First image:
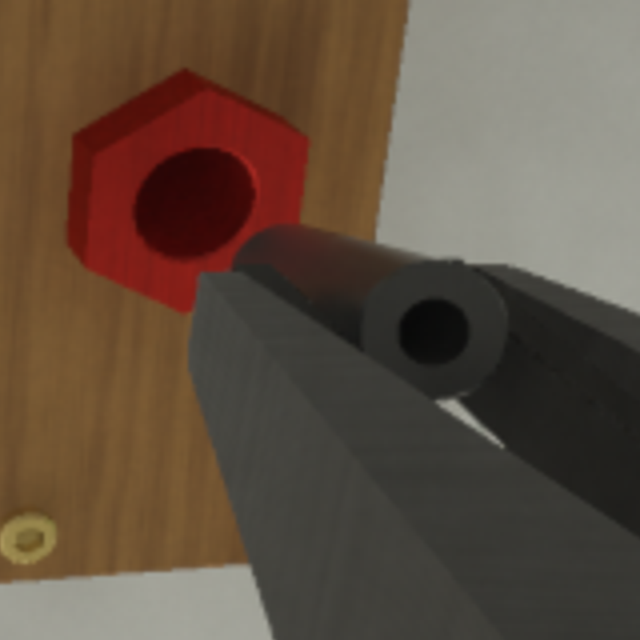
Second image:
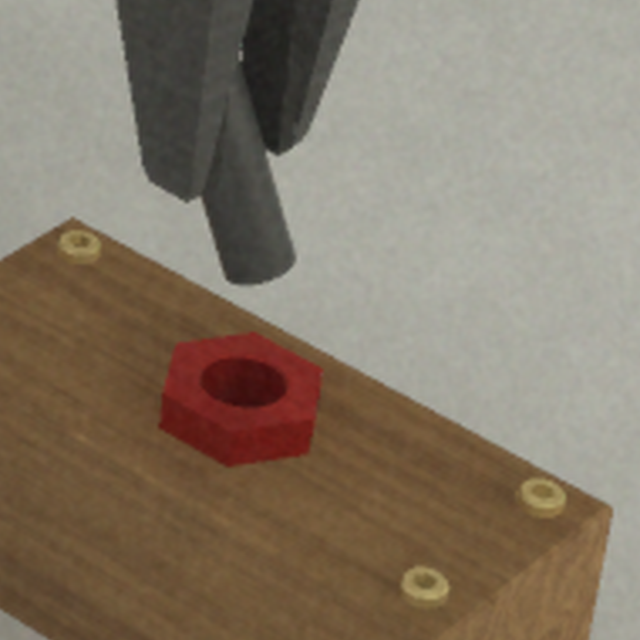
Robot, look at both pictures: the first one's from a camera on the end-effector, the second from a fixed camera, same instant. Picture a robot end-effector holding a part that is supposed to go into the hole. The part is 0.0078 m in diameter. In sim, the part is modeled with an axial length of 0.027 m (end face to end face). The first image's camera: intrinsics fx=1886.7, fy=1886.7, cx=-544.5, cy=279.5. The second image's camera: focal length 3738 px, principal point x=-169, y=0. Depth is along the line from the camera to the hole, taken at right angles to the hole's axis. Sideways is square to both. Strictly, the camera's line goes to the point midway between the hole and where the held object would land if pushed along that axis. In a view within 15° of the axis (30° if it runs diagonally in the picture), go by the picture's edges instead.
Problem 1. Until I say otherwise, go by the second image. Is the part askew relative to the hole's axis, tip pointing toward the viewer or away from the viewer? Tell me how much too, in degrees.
Toward, 4.2°
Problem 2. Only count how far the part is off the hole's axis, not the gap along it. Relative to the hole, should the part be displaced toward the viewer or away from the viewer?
Toward the viewer
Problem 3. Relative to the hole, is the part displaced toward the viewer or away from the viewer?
Away from the viewer
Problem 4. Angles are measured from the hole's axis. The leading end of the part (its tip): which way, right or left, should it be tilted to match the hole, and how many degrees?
Left, 20.8°
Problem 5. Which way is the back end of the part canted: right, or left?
It's canted left.
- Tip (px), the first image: x=288, y=280
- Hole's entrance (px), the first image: x=196, y=204
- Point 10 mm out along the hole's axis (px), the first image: x=250, y=260
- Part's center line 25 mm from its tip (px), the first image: x=423, y=328
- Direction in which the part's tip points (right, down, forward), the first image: [0.14, -0.11, 0.98]
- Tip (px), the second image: x=260, y=266
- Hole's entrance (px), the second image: x=243, y=380
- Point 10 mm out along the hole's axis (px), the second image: x=253, y=302
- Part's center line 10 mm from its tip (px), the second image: x=235, y=182
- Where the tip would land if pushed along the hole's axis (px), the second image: x=246, y=376
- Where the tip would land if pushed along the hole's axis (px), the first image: x=208, y=200
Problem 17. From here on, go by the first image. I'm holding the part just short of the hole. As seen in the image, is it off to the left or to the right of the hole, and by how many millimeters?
To the right, 0.8 mm
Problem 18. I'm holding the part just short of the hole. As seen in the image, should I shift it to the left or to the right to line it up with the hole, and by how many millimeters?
To the left, 0.8 mm
